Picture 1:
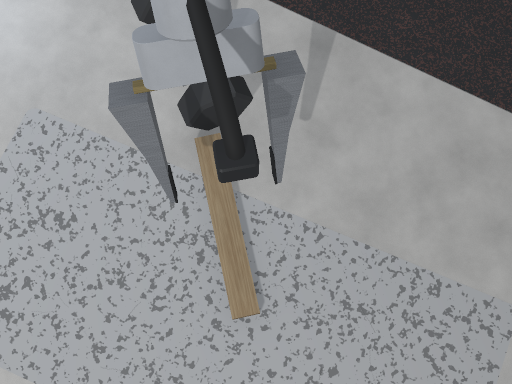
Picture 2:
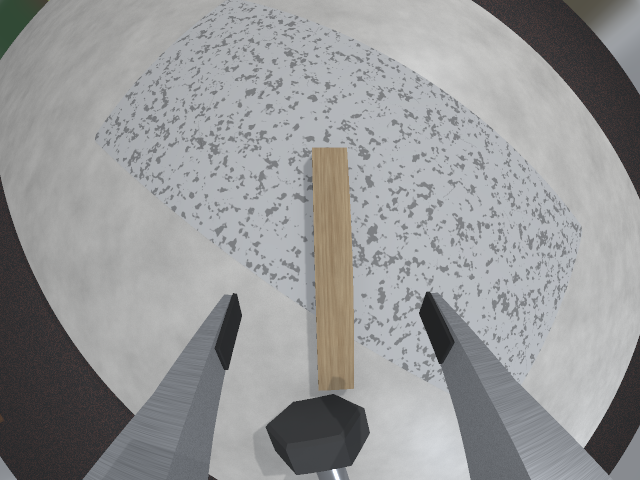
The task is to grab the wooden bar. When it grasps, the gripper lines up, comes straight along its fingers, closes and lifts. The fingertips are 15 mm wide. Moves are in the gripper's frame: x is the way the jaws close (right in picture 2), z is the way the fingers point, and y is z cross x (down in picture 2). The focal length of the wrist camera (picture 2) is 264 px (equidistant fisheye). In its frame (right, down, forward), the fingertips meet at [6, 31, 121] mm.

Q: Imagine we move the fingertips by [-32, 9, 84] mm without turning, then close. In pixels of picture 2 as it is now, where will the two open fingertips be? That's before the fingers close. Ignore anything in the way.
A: [225, 235] and [341, 235]

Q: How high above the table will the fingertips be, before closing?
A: 8 mm

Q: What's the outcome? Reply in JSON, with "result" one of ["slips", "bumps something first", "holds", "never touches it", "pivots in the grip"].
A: {"result": "bumps something first"}

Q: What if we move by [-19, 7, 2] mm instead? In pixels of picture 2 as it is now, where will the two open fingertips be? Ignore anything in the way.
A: [207, 309] and [382, 311]

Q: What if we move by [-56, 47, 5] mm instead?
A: [174, 346] and [309, 356]
